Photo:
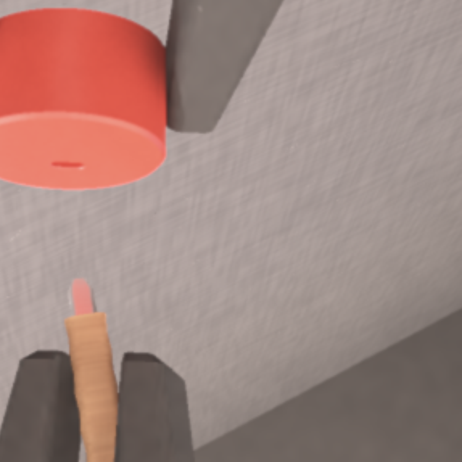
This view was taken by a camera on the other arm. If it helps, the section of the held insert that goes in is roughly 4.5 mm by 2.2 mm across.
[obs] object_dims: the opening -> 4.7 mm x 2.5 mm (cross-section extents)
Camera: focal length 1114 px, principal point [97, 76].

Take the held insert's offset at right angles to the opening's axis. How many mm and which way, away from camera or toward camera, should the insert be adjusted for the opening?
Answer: 38 mm toward the camera.
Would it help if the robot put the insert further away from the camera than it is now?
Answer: No
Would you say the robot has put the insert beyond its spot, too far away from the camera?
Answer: Yes
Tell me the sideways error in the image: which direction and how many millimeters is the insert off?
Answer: Right, 2 mm
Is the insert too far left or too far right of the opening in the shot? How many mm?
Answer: Right, 2 mm
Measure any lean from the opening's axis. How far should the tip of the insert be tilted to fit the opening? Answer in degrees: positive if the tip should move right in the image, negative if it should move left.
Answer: +10.9°
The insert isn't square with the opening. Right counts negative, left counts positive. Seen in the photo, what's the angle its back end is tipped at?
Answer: -10.9°
